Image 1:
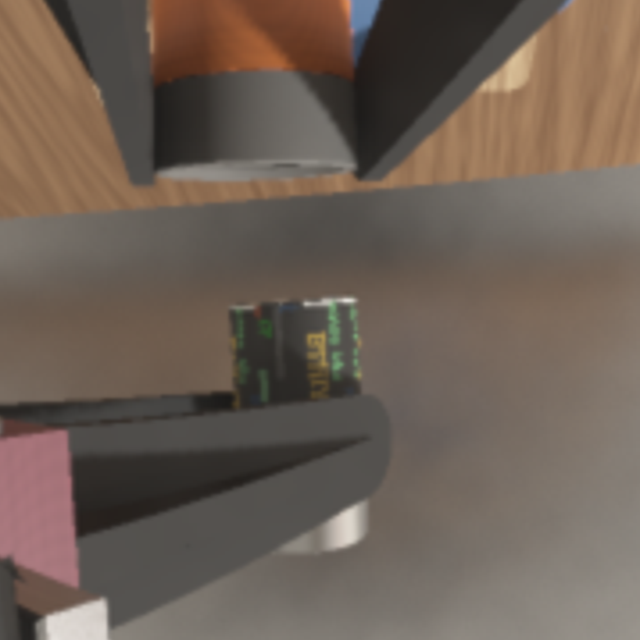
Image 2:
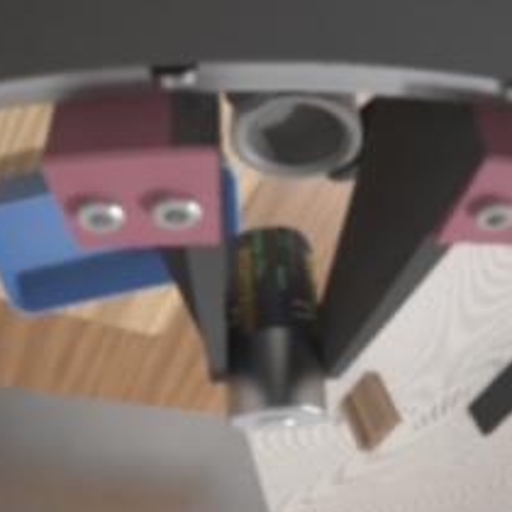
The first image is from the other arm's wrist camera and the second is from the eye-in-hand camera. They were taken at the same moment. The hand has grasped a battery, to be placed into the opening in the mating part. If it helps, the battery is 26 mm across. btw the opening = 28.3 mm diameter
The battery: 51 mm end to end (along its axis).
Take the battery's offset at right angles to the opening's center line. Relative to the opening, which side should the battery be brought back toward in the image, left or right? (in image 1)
Left

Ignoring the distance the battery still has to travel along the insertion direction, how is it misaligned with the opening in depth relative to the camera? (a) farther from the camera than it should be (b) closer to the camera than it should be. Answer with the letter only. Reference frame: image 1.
a

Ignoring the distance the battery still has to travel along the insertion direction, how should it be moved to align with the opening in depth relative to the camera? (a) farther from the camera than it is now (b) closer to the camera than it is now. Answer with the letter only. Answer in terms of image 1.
b

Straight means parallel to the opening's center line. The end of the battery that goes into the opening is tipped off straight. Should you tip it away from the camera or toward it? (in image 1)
toward

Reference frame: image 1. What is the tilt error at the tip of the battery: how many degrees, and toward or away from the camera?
4.1° away from the camera

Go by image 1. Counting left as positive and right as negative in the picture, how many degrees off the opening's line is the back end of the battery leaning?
-2.3°

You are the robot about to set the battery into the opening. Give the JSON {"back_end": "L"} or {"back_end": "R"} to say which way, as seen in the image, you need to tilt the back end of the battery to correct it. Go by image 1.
{"back_end": "L"}

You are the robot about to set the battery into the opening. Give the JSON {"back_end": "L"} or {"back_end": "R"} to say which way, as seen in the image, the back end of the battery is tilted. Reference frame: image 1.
{"back_end": "R"}
